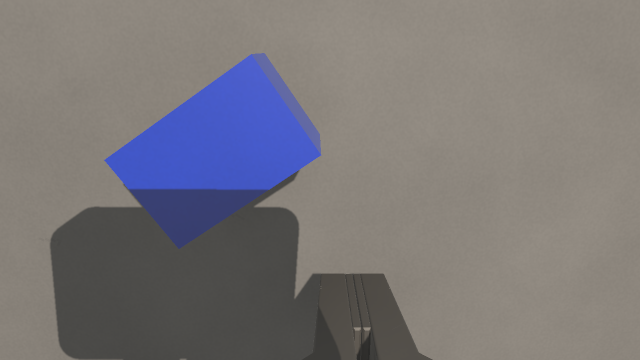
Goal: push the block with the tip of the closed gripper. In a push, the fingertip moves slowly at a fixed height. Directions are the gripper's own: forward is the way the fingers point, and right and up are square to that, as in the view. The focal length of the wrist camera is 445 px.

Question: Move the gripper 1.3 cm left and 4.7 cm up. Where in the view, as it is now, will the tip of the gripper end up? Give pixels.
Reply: (297, 131)

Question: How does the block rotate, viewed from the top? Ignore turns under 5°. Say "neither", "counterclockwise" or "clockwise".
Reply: counterclockwise

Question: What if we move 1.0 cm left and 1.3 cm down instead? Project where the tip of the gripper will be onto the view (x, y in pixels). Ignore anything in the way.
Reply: (312, 358)

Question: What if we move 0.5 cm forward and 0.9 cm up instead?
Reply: (350, 273)

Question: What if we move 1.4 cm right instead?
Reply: (407, 314)
